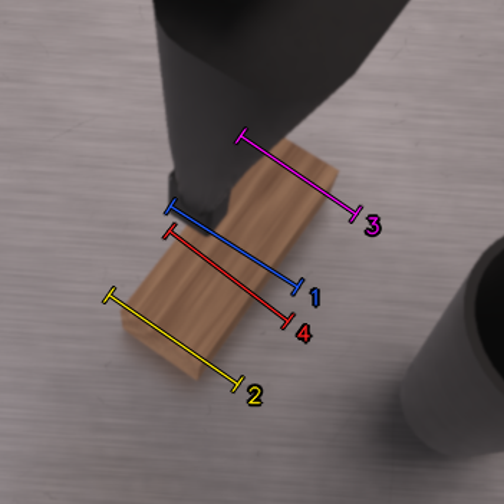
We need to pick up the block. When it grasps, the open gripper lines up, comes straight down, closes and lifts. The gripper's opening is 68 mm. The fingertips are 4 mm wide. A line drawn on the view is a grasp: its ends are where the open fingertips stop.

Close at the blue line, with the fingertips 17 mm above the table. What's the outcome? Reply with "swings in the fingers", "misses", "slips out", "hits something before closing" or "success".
success
